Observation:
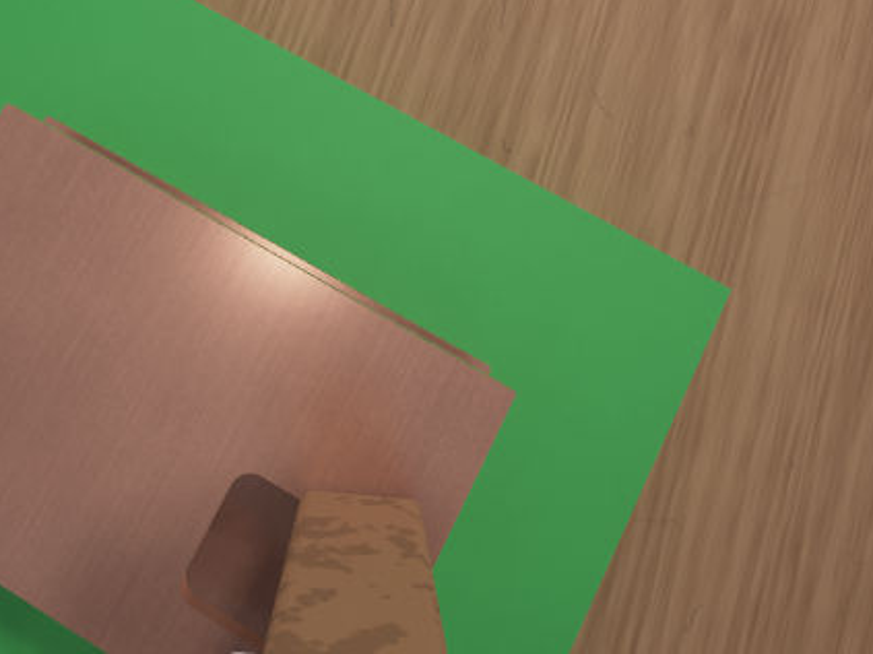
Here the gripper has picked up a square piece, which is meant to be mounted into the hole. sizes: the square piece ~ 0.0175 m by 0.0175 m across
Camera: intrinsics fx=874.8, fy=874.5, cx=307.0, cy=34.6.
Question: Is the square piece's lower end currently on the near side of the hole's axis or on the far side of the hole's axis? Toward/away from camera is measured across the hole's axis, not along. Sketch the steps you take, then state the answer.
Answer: Tip at (357, 560), hole at (267, 566)
Gap along the axis ≈ 0.6 mm
Pushed straight in, it lands at (357, 558)
Its miss has a component of 13.9 px to the near side
Scale that way ≈ 7.68 px/mm
Offset = 13.9 / 7.68 = 1.8 mm
So: near side
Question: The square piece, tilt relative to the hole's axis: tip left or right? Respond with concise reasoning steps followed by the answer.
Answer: Tip at (357, 560)
20 mm back along its center line: (355, 623)
If it were straight, that would be at (363, 627)
The difference has a component of 7.4 px left
At about 8.4 px/mm, that's 7.4 / 8.4 = 0.9 mm
Its back end leans asin(0.9 / 20) = 3° that way, so its tip points right
So: right
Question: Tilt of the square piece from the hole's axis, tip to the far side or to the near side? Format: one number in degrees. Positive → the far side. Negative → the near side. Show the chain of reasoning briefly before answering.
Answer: If it were straight, the square piece would be seen about 20° from end-on
It's seen about 19° from end-on
Its back end leans 20 - 19 = 1° to the near side, so its tip points to the far side
So: +1
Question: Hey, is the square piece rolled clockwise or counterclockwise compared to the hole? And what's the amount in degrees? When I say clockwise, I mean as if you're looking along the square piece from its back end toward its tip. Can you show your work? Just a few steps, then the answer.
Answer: Across its tip, its midline runs from (300, 555) to (415, 565)
Matched to the hole, that would run from (307, 528) to (409, 592)
So it's rolled about 25° counterclockwise
So: counterclockwise, 25°
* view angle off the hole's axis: 21°
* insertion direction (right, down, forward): [0.02, 0.19, 0.98]
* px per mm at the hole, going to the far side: 7.7
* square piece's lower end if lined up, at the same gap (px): (267, 568)
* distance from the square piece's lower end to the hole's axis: 12.8 mm
